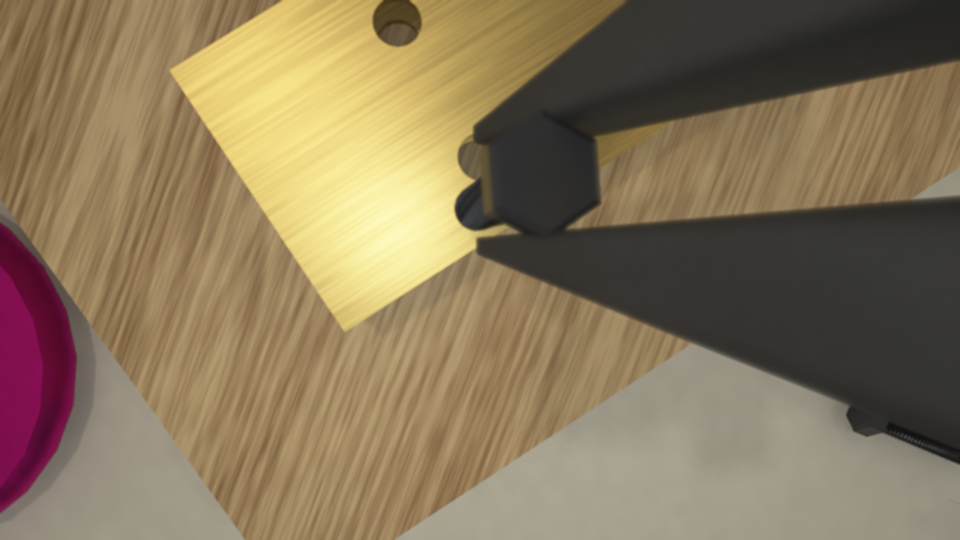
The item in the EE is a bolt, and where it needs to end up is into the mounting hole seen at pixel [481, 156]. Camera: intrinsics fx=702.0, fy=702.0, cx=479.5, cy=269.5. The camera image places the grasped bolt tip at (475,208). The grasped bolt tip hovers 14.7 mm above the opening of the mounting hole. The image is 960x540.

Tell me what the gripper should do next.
Tilt the bolt's tail end 5 degrees to the left and 4 degrees toward the bottom of the picture, pivoting on its tip. Move the bolt 2.4 mm to the right and 10.2 mm toward the top of the picture. Then slide it straight in.

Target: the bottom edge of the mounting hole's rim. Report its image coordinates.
(481,180)

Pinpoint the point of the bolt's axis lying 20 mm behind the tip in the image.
(499,197)

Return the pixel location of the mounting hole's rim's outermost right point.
(505,157)

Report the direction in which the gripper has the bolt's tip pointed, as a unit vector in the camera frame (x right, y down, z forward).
[-0.18, 0.00, 0.98]

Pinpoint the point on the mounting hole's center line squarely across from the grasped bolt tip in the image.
(489,149)

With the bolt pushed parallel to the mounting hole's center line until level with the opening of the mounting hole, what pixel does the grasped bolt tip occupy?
(468,210)
